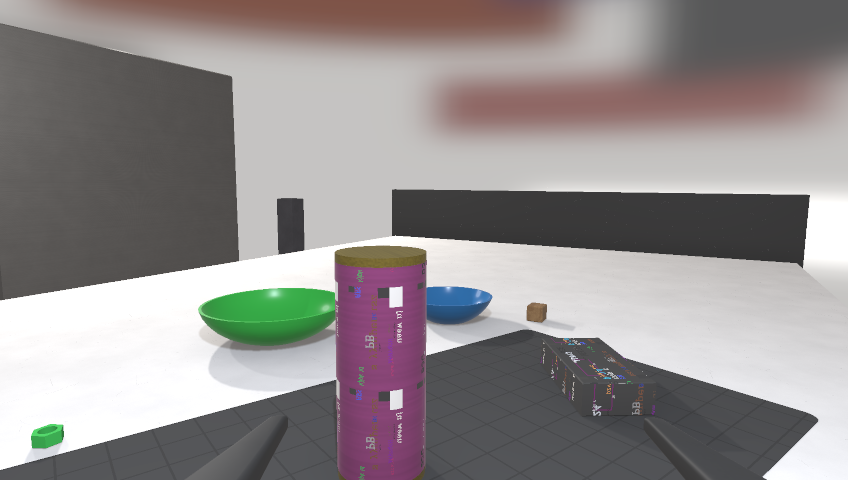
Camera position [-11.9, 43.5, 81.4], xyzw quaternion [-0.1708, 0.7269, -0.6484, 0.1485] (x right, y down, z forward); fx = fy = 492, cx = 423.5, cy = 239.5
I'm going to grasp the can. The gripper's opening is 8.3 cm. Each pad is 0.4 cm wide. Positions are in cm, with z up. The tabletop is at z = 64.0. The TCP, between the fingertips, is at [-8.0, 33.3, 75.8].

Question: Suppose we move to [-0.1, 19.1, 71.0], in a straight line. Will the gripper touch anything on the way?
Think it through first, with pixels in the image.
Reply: Path of the gripper's tip: [465, 423] to [425, 364]
Height above the table: 11.8 cm to 7.0 cm
After 15.9 cm, a finger hits the can at [351, 364].
Answer: Yes.

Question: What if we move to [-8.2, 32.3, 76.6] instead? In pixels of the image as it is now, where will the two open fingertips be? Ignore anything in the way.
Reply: [321, 376] and [656, 378]

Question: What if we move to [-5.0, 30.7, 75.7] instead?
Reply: [270, 368] and [541, 370]
